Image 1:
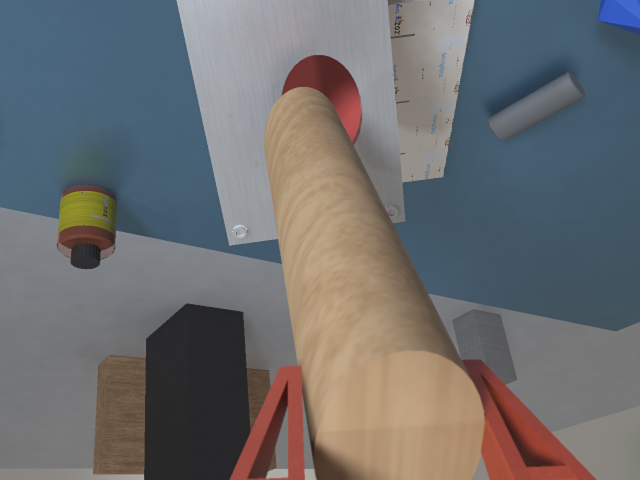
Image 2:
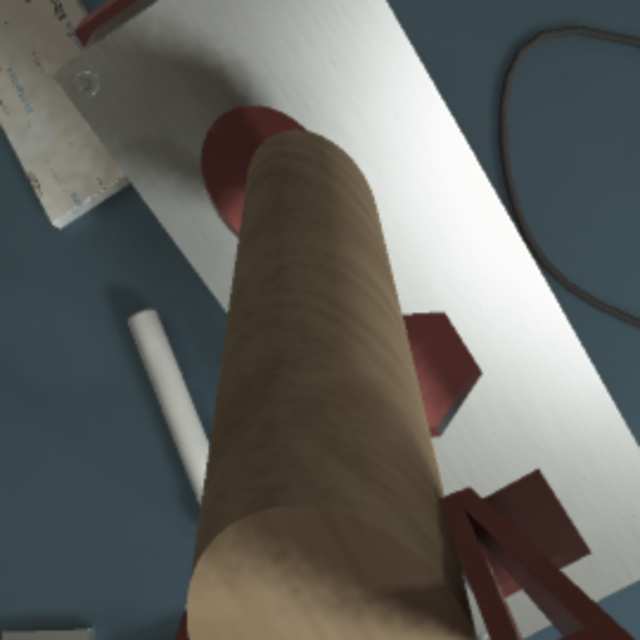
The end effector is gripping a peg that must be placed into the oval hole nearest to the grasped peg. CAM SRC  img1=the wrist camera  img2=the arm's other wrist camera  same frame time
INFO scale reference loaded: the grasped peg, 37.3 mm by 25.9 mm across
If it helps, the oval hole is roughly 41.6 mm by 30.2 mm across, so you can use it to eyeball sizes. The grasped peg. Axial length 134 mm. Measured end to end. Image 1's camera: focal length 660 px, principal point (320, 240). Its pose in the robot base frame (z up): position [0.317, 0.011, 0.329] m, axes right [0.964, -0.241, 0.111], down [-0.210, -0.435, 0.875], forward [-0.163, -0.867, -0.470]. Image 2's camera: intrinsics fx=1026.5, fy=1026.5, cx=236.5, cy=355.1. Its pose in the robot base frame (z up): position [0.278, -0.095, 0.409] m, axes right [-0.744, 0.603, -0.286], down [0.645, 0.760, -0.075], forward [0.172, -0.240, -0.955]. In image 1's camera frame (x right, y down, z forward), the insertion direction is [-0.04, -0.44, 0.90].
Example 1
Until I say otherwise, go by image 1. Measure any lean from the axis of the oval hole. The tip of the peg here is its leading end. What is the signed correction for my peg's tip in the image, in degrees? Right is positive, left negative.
5°

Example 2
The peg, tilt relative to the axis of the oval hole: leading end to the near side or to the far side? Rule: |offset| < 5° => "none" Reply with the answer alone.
none

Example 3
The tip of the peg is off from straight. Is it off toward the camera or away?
toward

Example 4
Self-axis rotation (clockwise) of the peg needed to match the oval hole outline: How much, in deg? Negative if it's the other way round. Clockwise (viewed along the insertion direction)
-7
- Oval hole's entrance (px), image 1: (321, 111)
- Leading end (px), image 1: (303, 143)
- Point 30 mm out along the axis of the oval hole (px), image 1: (325, 134)
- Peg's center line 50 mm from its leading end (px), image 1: (324, 209)
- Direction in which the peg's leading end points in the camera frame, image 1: [-0.13, -0.47, 0.87]
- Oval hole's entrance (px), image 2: (271, 184)
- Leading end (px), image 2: (313, 212)
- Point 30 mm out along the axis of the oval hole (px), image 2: (281, 224)
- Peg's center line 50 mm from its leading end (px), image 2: (318, 307)
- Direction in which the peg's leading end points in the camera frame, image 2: [0.05, -0.44, 0.90]
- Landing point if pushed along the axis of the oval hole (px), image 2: (297, 166)
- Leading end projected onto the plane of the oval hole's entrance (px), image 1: (301, 114)
